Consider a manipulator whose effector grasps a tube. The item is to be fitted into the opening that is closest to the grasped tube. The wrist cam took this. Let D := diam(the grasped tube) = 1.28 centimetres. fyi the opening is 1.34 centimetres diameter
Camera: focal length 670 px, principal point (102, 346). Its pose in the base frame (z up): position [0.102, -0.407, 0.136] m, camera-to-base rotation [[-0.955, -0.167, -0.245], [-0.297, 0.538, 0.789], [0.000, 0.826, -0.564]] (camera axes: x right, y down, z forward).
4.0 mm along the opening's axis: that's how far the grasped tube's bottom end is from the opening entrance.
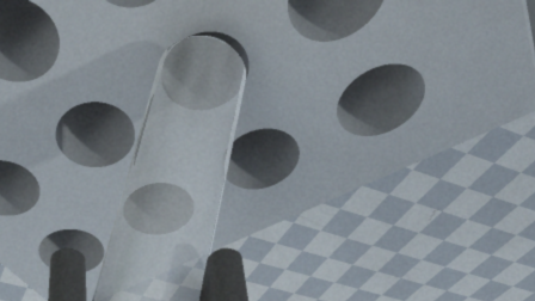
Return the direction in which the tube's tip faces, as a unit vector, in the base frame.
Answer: [-0.18, -0.21, -0.96]

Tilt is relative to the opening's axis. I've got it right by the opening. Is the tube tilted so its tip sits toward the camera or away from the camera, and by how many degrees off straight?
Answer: Tip toward the camera, 5°

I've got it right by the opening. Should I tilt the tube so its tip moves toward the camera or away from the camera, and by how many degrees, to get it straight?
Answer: Tip away from the camera, 5°

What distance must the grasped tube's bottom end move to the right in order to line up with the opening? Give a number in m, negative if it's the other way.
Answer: +0.0002

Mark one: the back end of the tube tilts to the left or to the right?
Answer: left

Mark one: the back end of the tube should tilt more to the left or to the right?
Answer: right

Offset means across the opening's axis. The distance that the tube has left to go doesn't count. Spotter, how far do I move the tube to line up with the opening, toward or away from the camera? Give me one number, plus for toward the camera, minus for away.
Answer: -3.4 mm

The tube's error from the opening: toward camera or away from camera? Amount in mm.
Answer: Toward camera, 3.4 mm.

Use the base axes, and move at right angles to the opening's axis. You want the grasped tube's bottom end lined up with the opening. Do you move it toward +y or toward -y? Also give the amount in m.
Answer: 0.0028 m +y

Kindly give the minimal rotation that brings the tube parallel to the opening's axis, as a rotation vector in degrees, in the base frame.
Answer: [12, -10, 0]
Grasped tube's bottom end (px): (202, 69)
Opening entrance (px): (204, 72)
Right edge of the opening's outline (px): (248, 63)
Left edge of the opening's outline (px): (161, 82)
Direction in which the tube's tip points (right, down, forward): [0.23, -0.88, 0.42]
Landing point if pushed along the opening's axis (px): (200, 53)
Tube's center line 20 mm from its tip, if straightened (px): (215, 161)
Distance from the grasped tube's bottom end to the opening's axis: 0.0034 m
